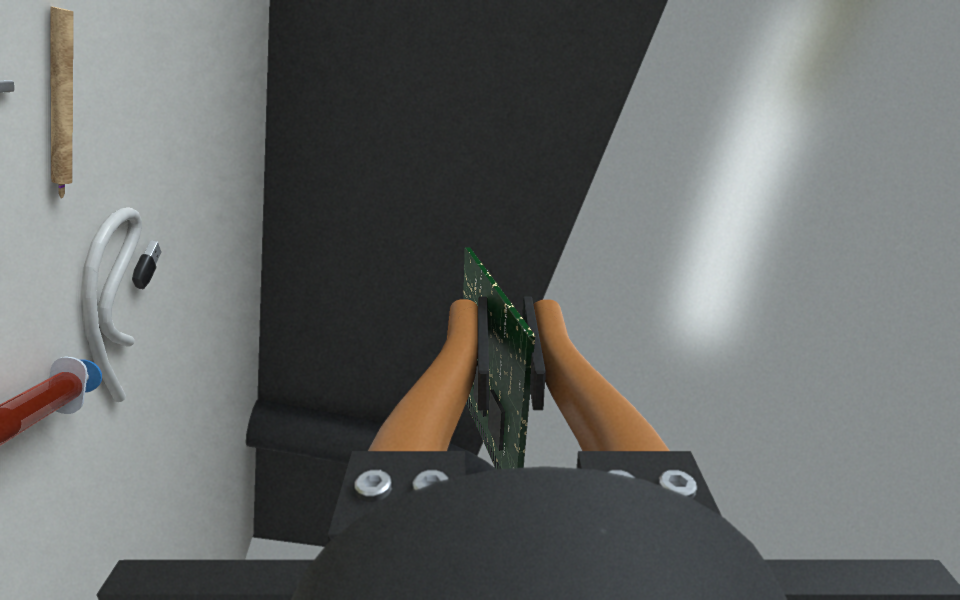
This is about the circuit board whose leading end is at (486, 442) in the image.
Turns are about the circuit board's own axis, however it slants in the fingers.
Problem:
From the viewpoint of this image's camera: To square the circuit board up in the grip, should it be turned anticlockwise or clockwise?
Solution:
clockwise
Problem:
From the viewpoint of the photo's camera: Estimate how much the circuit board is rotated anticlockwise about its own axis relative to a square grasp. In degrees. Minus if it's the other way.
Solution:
16
